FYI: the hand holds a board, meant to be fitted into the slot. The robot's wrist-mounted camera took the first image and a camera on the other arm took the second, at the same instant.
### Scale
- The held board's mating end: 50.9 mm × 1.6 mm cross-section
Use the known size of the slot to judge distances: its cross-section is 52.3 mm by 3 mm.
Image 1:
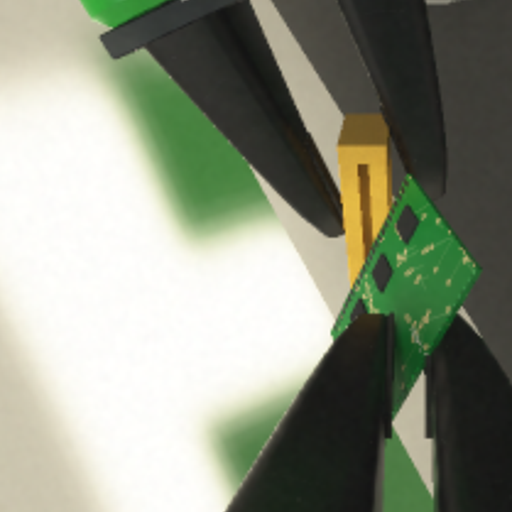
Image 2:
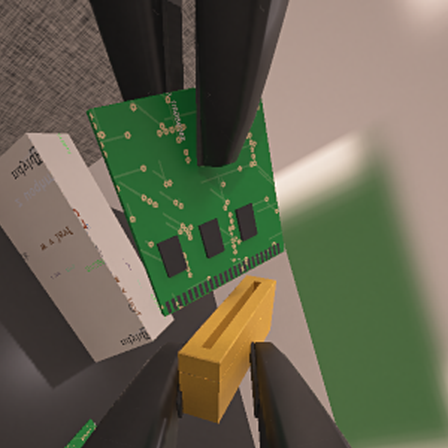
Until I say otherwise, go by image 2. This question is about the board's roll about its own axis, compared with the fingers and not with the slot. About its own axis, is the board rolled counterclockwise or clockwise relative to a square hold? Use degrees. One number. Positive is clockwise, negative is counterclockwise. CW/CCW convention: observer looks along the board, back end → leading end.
28
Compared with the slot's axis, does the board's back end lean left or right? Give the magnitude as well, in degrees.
left, 16°
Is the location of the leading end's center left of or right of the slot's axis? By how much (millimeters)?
left, 3 mm
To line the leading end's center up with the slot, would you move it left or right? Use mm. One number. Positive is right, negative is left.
3
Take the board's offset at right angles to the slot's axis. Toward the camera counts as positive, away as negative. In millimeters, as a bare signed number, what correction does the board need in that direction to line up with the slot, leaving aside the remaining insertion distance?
-4
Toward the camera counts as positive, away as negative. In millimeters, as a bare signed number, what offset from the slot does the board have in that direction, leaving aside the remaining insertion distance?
4
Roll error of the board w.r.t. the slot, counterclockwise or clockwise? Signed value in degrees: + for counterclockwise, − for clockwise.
-28
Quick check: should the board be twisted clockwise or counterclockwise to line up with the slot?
counterclockwise
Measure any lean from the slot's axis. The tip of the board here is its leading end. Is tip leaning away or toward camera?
toward
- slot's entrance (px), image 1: [368, 249]
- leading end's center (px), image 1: [368, 258]
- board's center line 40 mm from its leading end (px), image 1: [406, 344]
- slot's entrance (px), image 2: [235, 309]
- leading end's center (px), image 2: [229, 280]
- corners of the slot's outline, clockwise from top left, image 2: [254, 280], [261, 282], [210, 349], [201, 346]
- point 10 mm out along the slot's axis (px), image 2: [237, 282]
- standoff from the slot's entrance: 12 mm
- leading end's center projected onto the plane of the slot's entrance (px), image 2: [228, 314]
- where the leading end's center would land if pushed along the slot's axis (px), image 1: [371, 235]
